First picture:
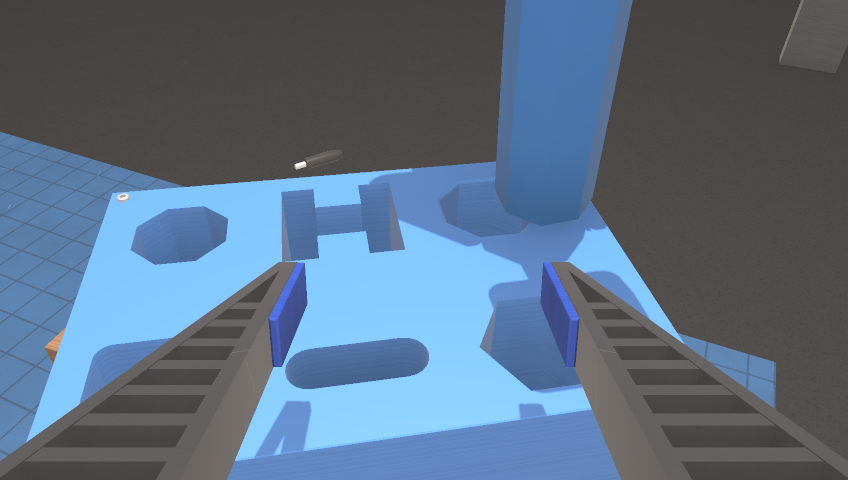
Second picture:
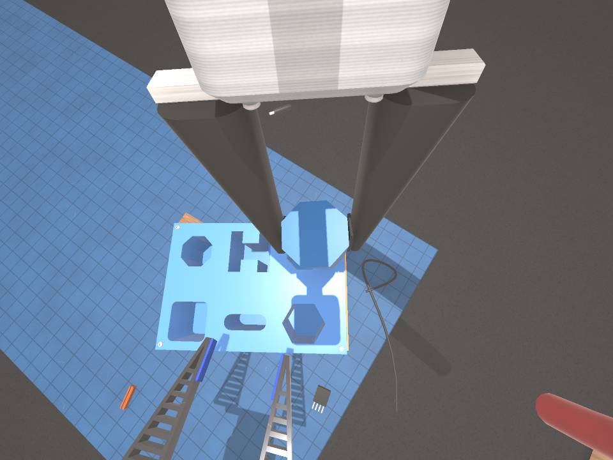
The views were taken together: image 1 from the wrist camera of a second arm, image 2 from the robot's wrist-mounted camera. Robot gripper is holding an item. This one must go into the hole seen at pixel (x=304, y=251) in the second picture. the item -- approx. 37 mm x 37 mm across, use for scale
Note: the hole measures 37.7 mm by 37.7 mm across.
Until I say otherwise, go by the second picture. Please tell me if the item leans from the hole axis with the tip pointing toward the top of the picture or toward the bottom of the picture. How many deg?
up, 6 degrees

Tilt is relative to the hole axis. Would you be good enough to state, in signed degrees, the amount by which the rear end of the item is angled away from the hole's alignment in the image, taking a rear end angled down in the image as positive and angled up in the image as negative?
+6°
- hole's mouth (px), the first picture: [487, 205]
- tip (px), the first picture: [543, 192]
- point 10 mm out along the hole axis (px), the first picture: [489, 185]
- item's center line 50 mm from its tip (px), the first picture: [556, 86]
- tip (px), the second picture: [325, 251]
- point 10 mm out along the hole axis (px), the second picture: [304, 249]
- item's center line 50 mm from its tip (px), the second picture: [323, 246]
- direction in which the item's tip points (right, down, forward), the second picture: [0.12, 0.15, 0.98]
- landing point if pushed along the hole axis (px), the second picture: [325, 251]
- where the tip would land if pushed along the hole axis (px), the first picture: [541, 200]

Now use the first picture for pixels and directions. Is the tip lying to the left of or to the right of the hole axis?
right
